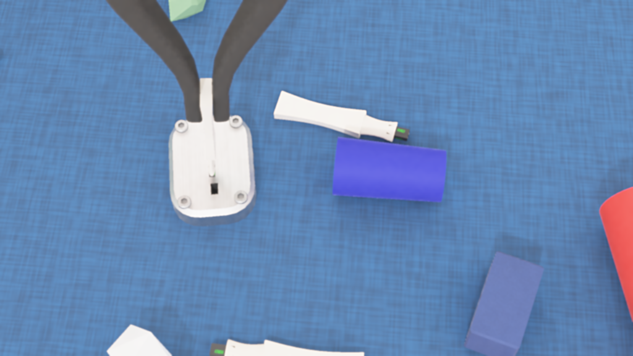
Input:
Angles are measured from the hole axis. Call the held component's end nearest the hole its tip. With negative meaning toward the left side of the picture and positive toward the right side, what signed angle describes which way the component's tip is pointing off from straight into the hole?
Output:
-4°
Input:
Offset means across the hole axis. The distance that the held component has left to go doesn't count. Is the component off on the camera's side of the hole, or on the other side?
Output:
the other side
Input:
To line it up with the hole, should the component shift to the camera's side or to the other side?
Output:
the camera's side
